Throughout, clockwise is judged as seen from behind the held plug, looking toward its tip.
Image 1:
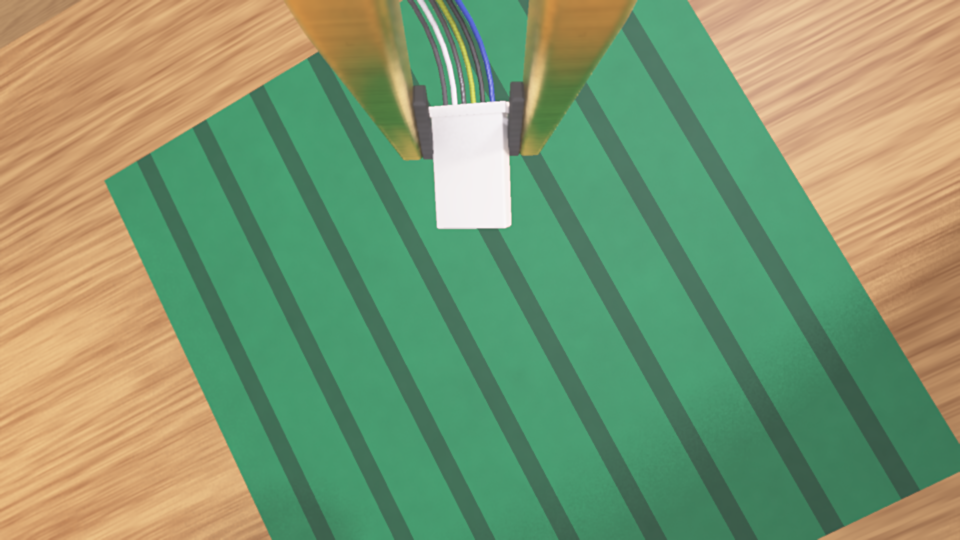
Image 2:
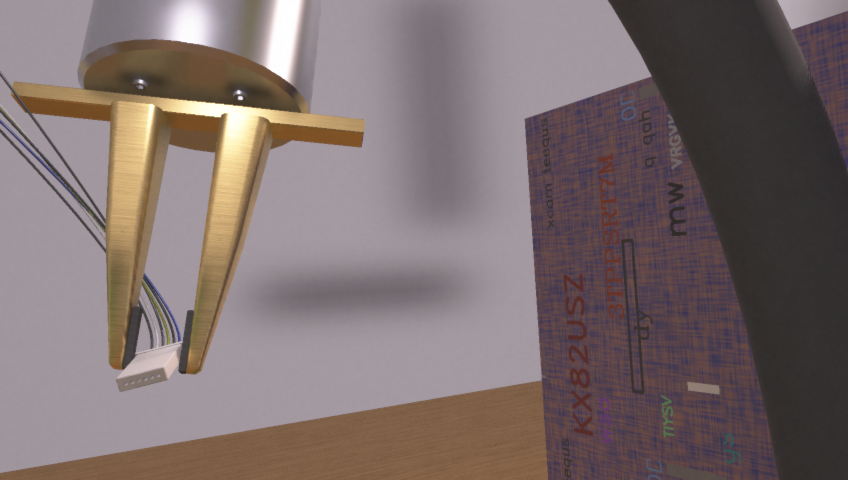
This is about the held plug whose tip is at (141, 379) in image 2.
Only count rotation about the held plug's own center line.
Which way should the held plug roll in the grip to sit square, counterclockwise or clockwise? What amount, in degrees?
19° counterclockwise

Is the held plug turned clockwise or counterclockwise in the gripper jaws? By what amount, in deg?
19° clockwise
